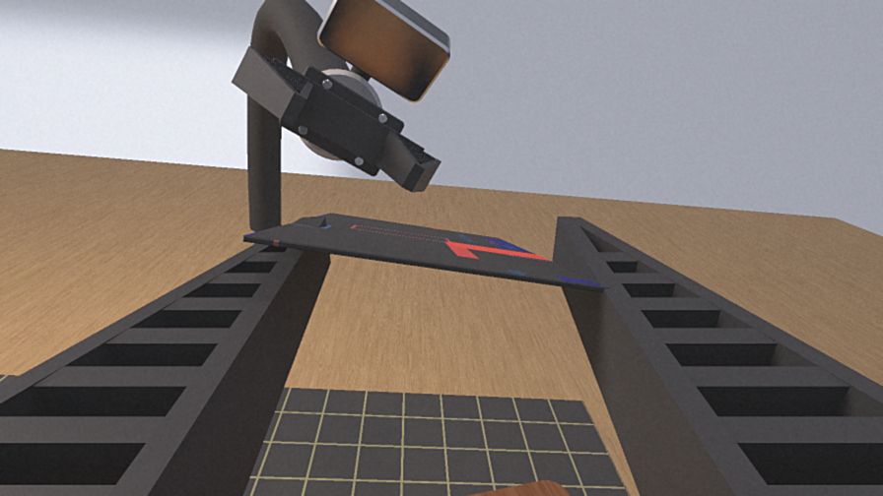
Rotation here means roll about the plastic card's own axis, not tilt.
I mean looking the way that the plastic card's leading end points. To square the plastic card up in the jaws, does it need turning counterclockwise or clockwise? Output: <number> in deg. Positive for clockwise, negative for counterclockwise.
-9
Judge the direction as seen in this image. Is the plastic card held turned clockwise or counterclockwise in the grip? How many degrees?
Clockwise, 9 deg
